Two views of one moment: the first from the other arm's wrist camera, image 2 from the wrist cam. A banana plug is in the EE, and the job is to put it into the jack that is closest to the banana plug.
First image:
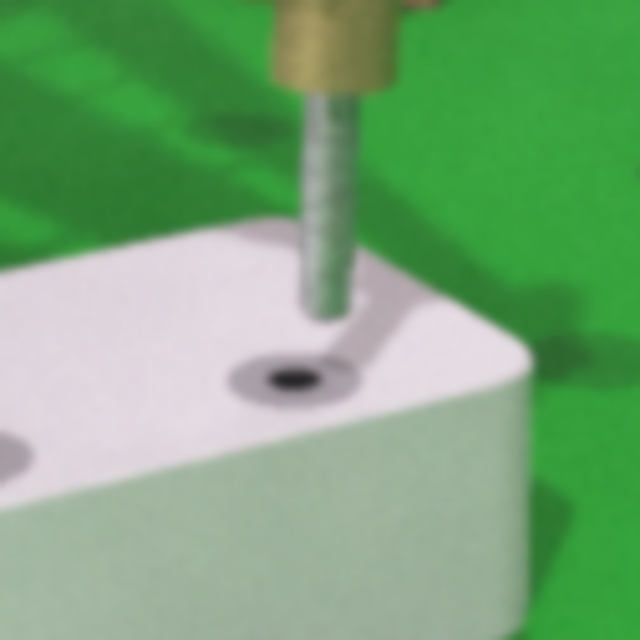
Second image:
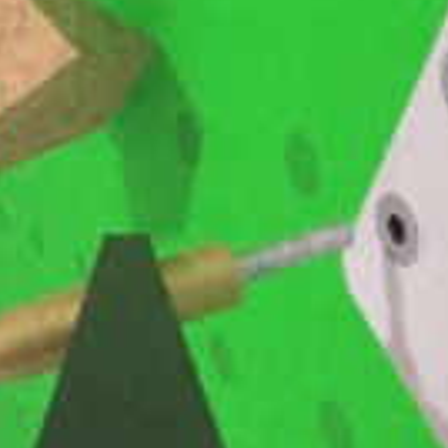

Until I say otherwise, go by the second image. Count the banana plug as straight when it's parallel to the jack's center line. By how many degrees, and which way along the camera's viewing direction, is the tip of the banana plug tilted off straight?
3° toward the camera

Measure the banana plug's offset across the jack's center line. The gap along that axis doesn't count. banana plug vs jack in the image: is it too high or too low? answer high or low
high

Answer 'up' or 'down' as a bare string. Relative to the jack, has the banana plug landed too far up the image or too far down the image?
up

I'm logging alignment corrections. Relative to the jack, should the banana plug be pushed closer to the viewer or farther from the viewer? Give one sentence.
It should be pushed closer to the viewer.

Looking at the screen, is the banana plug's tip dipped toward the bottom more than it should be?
No
